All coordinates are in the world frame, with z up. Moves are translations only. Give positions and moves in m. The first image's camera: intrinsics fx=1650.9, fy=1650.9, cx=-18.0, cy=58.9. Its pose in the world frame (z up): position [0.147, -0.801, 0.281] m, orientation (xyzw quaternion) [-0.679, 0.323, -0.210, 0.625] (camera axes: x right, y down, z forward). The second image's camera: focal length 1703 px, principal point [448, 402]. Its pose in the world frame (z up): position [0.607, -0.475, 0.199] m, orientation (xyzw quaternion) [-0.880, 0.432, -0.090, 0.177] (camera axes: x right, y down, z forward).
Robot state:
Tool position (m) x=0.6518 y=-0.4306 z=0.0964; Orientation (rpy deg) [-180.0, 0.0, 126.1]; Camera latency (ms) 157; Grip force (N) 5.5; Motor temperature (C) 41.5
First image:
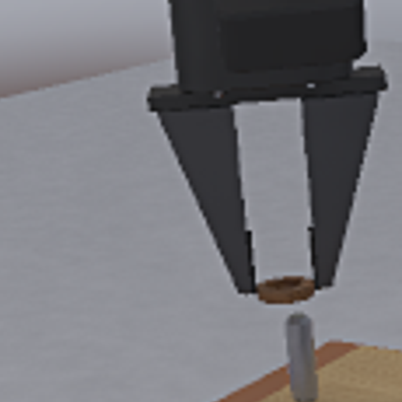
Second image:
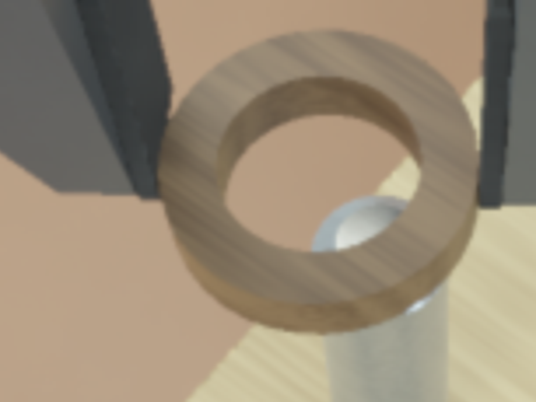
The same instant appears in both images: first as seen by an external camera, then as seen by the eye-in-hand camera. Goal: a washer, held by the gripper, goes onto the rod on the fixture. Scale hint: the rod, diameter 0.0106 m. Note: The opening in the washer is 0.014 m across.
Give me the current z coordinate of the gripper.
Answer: 0.0964 m
